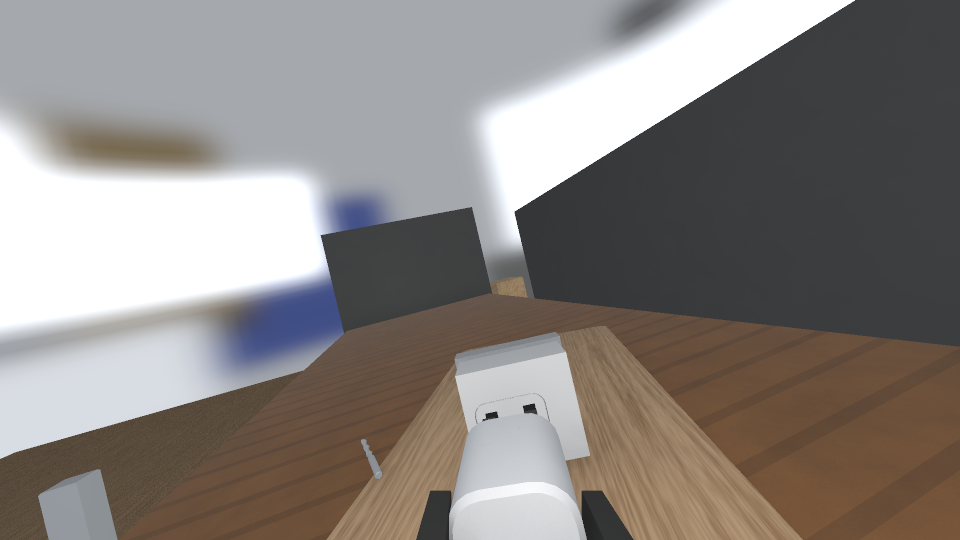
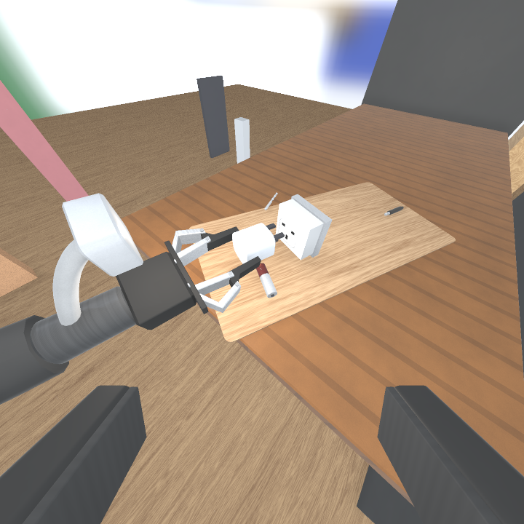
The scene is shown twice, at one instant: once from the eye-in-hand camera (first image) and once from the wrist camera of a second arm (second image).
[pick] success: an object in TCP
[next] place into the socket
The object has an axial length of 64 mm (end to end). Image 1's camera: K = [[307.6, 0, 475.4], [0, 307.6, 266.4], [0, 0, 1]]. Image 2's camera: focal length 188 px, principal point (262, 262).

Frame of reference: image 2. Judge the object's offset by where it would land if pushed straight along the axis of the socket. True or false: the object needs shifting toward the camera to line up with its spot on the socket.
False

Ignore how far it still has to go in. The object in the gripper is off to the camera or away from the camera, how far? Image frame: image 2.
To the camera, 4.9 mm.

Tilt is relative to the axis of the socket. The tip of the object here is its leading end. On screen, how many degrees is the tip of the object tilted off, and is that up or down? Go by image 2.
2°, down

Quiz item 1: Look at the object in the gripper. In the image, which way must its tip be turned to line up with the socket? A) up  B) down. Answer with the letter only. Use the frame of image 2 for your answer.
A

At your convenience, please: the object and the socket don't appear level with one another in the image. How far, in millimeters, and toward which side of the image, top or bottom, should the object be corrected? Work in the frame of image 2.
Toward the bottom, 3.9 mm

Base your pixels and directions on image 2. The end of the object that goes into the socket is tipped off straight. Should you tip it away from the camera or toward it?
away
